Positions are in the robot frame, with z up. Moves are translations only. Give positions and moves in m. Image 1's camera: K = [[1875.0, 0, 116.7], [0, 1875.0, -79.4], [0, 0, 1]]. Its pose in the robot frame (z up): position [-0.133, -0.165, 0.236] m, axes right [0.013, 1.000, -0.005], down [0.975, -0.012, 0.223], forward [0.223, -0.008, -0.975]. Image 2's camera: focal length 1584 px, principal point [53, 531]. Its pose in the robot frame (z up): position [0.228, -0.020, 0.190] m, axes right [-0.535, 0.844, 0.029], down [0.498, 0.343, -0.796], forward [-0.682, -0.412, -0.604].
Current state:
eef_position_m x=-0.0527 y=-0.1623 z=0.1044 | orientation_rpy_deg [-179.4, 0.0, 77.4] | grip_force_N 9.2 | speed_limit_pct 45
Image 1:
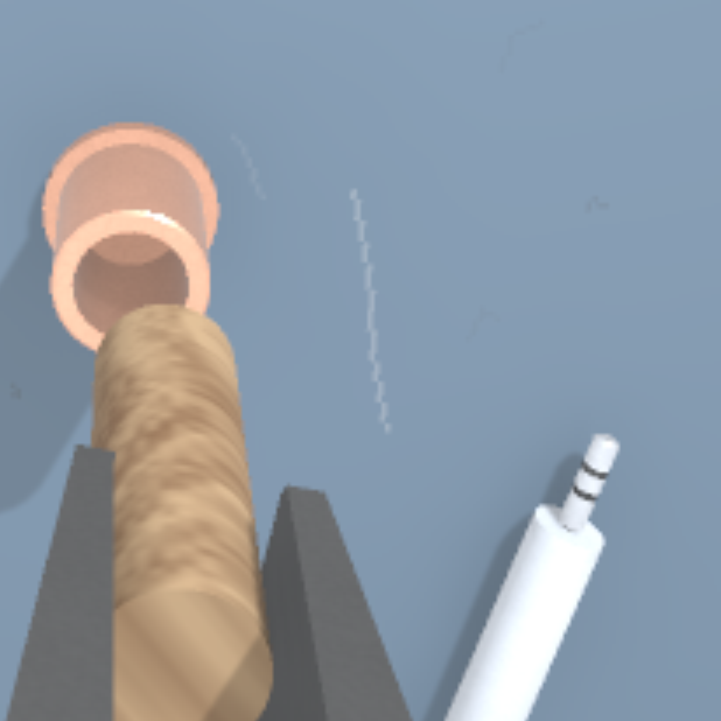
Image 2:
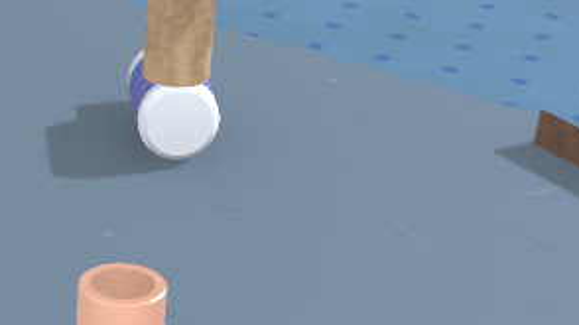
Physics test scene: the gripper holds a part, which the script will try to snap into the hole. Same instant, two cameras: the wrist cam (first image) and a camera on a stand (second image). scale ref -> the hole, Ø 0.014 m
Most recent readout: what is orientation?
[-179.4, 0.0, 77.4]

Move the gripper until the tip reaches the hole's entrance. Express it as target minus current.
x=0.0108 y=-0.0033 z=-0.0437

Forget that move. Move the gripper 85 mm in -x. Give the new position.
x=-0.1377 y=-0.1623 z=0.1044
